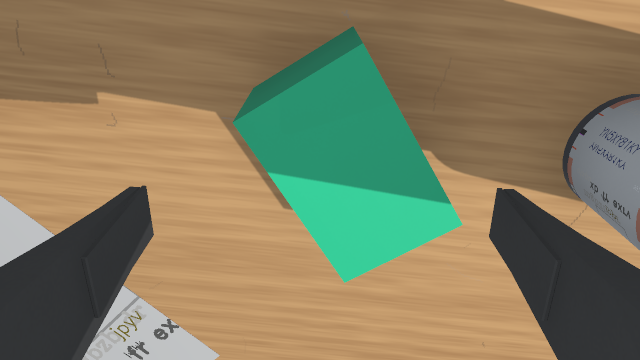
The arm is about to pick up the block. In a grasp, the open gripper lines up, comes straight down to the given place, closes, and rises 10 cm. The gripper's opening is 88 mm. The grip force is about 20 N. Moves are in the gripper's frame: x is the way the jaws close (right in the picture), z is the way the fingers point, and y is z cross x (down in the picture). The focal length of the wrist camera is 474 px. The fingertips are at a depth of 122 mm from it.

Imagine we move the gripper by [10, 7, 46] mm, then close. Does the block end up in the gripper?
Yes
